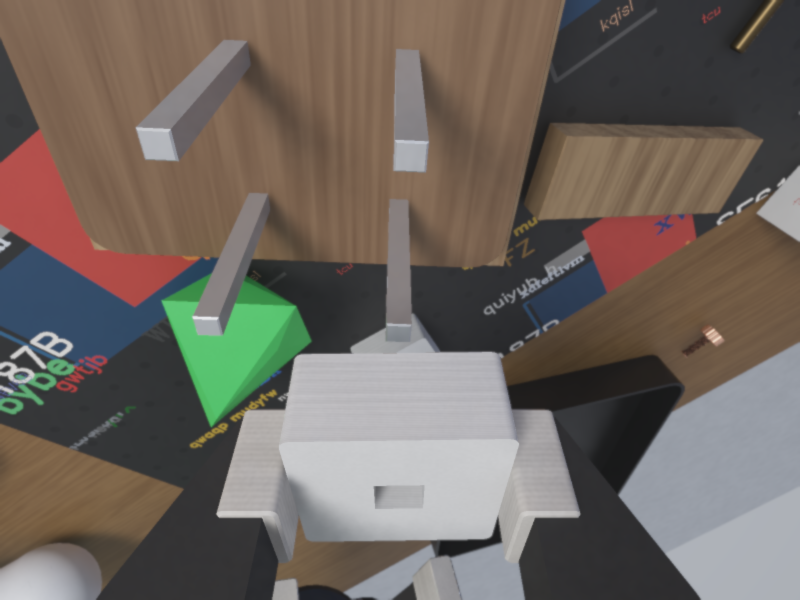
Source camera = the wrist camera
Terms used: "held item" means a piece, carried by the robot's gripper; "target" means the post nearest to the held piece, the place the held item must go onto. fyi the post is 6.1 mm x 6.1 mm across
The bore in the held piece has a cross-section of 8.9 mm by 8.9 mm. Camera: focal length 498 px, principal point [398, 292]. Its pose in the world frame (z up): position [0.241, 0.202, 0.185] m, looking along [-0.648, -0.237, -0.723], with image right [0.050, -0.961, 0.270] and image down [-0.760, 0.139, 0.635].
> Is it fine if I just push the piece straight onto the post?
No. Roll the piece 3° clockwise, as seen from its back end. Then guide it straight on.
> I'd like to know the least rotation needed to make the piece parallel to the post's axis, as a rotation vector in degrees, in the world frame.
[-1, 1, 0]
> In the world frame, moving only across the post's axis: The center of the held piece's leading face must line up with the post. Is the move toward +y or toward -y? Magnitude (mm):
-y, 0.2 mm
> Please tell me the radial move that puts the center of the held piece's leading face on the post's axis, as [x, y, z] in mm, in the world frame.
[-0.2, -0.2, 0.0]
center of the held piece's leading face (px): [397, 412]
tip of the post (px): [398, 334]
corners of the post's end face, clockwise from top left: [386, 324], [411, 325], [410, 343], [385, 342]
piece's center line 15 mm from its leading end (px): [398, 480]
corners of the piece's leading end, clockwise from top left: [293, 353], [501, 350], [478, 458], [316, 460]
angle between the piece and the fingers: 2°
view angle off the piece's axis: 56°
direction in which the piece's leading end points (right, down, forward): [-0.02, -0.67, 0.74]
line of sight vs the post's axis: 45°
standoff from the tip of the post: 23.0 mm
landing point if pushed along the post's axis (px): [397, 333]
